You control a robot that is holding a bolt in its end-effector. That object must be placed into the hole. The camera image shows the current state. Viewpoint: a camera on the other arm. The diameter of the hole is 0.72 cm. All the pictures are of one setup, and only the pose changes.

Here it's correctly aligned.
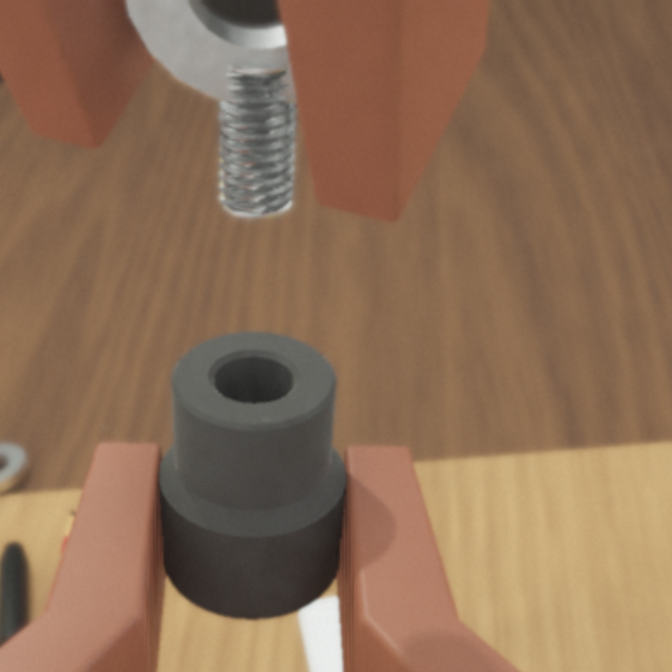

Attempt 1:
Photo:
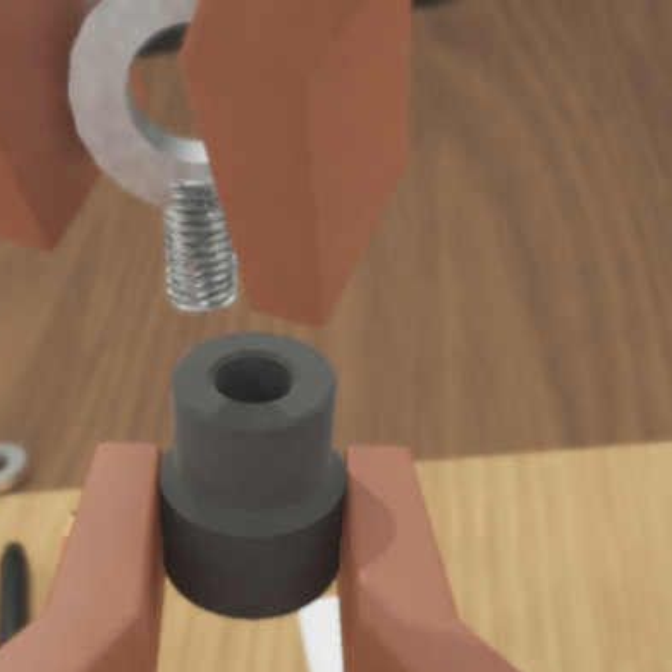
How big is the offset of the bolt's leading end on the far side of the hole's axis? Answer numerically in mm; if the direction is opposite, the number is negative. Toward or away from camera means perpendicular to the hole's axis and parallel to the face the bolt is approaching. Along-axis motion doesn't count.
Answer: 1.4

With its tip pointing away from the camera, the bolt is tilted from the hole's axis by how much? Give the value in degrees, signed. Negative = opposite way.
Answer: 0
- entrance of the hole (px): (253, 375)

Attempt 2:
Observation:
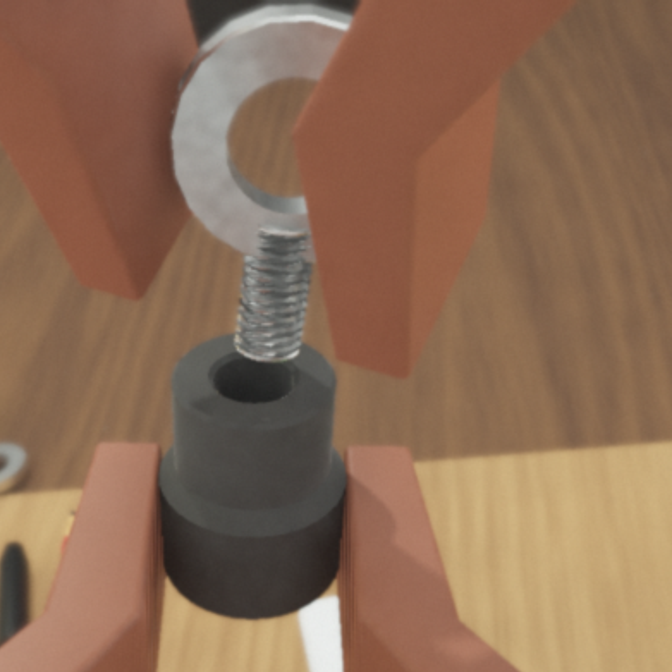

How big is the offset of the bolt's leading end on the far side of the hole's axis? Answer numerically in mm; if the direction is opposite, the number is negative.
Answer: 0.9

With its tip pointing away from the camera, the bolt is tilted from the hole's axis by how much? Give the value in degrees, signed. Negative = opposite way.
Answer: -7
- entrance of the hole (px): (253, 375)

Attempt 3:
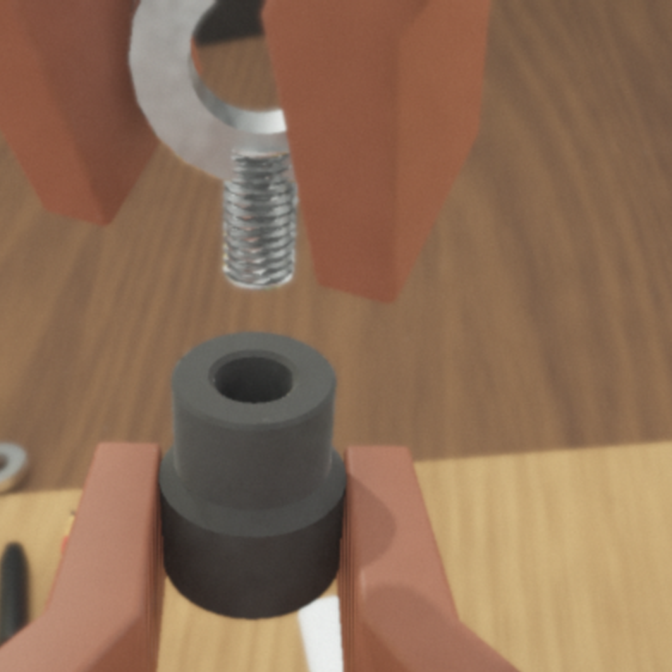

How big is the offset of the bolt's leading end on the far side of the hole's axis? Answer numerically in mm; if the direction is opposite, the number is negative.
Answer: -0.2

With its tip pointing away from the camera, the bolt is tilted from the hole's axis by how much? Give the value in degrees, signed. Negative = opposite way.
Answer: 0
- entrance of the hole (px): (253, 375)

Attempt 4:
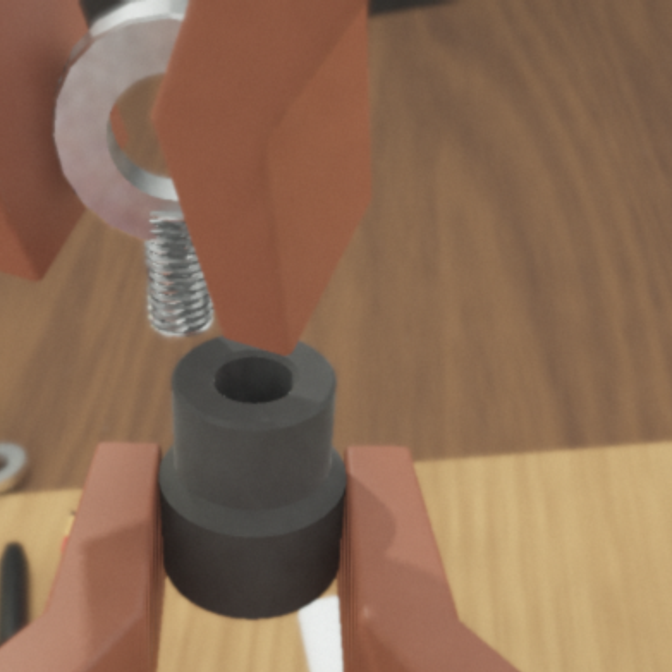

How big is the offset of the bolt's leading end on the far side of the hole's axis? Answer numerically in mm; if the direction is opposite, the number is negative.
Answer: 6.3

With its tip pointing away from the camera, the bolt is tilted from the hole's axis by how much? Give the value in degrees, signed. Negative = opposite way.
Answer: 0
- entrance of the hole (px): (253, 375)

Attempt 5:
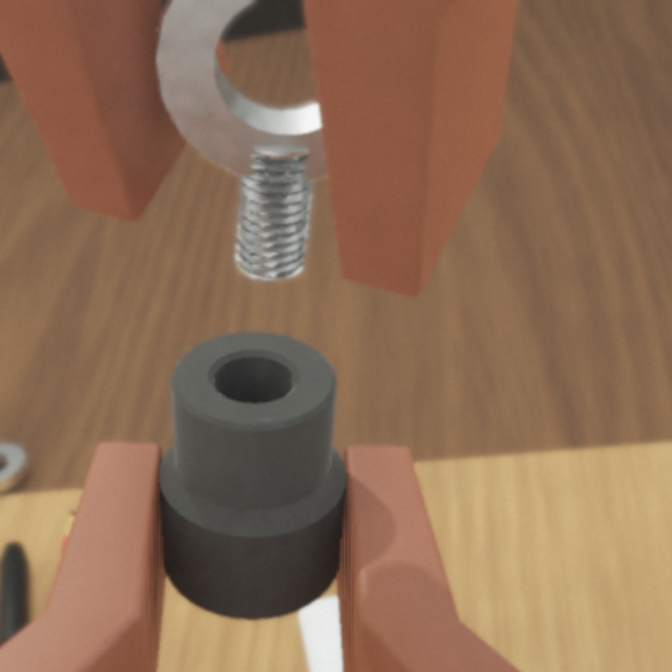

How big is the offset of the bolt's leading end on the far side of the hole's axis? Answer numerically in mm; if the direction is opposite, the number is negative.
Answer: 2.3

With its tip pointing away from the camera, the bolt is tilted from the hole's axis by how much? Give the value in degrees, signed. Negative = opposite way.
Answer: 4
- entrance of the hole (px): (253, 375)

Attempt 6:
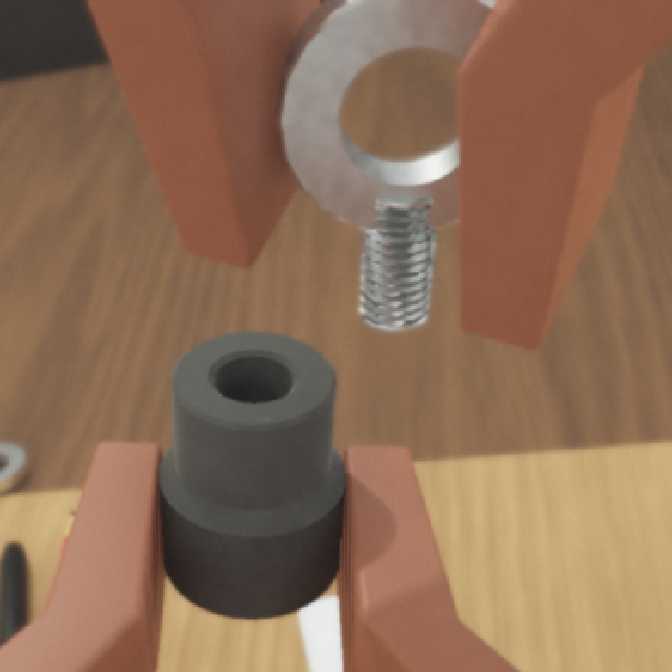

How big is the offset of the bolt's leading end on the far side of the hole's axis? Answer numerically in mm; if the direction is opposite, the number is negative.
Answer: 1.4

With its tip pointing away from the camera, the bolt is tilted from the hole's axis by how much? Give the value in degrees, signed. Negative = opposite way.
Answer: 1
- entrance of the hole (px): (253, 375)

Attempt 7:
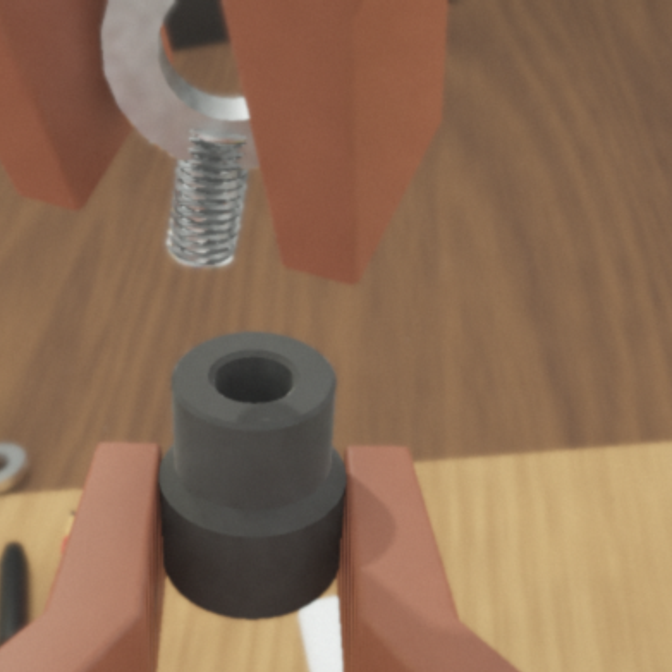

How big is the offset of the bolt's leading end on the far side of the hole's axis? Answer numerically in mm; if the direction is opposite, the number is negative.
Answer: 3.7

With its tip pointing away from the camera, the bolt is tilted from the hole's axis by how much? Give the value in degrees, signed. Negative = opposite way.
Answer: 2
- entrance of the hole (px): (253, 375)
